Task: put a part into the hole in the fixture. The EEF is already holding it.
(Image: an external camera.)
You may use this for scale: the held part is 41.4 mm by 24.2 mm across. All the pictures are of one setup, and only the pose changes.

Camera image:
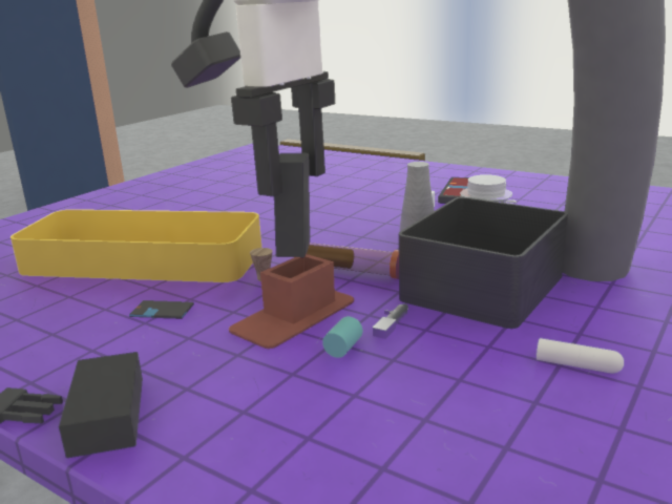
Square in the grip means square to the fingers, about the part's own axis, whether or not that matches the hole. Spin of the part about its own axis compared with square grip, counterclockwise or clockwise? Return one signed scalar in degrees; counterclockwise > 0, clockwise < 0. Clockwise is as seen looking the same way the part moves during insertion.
+29
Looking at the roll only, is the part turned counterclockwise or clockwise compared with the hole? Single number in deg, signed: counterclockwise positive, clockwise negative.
+36
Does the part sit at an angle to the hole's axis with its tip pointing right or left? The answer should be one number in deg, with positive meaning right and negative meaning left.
-3
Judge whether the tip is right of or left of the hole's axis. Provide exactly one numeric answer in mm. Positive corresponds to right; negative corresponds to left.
-2.1
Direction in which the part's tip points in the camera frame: [0.00, 0.95, 0.32]
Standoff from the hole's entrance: 15.2 mm

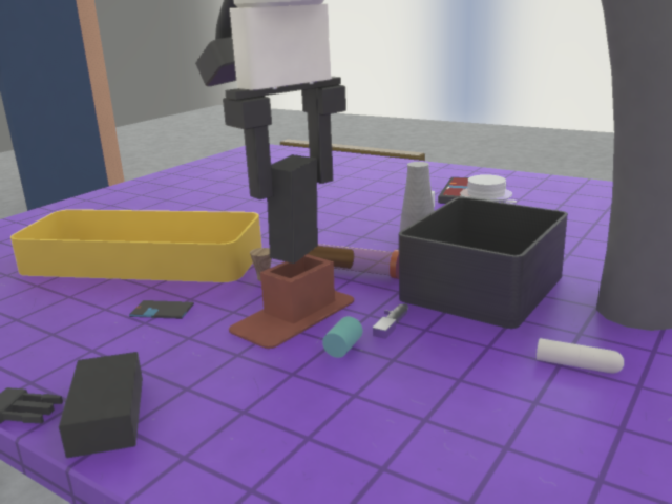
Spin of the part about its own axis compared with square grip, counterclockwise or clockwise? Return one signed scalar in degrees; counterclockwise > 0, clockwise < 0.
+23
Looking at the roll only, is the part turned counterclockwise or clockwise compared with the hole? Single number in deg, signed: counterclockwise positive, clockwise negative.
+13
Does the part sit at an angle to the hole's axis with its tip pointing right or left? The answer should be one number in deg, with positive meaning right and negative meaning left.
-2
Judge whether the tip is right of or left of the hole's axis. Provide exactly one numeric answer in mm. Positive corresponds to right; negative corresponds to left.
-1.5
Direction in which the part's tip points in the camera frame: [0.00, 0.91, 0.41]
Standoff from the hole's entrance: 12.9 mm

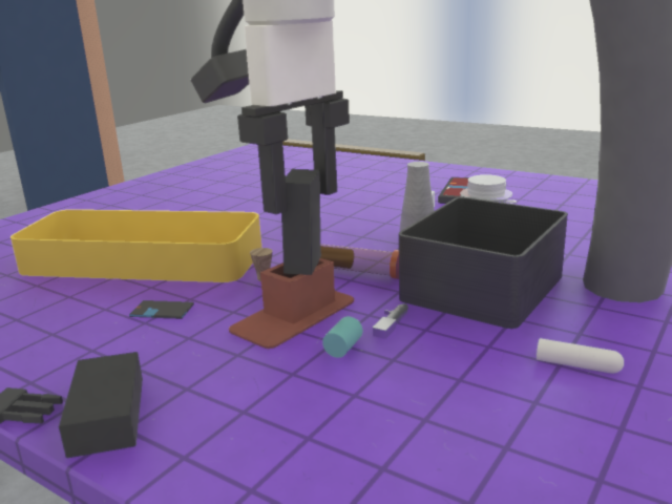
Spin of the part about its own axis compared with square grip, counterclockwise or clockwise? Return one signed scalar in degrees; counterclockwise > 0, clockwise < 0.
+31
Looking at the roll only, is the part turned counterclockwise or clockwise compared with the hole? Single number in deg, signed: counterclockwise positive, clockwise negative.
+31
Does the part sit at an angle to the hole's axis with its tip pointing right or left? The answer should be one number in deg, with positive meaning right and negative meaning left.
-2
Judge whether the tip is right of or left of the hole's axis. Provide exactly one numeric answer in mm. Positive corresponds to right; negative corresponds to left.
+4.9
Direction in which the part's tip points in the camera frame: [0.00, 0.92, 0.38]
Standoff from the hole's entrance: 0.9 mm

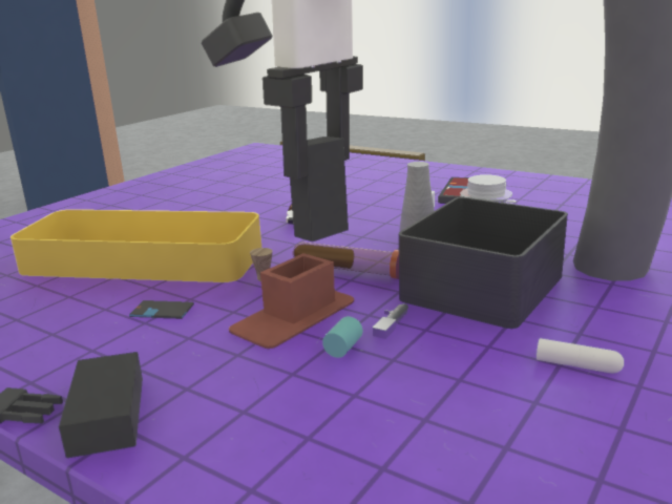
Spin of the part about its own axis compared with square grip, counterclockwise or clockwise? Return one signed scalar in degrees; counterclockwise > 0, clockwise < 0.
-13
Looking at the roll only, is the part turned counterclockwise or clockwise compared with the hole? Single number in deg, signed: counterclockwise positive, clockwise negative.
-7
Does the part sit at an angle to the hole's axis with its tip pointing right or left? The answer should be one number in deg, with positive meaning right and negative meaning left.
+1
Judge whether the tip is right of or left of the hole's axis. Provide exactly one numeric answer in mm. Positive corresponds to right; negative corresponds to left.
+22.5
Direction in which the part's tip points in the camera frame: [0.06, 0.95, 0.32]
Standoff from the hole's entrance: 26.6 mm

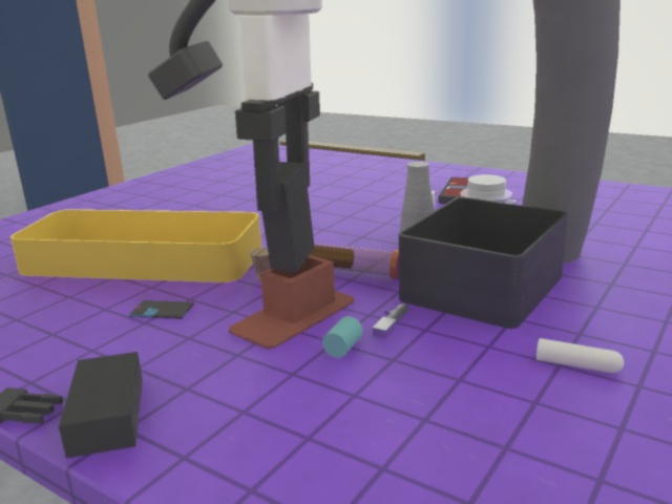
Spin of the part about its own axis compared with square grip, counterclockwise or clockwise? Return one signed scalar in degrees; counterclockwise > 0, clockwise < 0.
0
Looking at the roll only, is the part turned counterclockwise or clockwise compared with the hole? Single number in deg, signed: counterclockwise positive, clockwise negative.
+21
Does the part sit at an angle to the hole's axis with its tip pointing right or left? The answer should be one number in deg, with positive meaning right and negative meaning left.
+3
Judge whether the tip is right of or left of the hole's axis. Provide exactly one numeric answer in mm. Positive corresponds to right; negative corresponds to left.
-2.9
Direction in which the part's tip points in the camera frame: [0.08, 0.86, 0.50]
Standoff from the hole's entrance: 9.0 mm
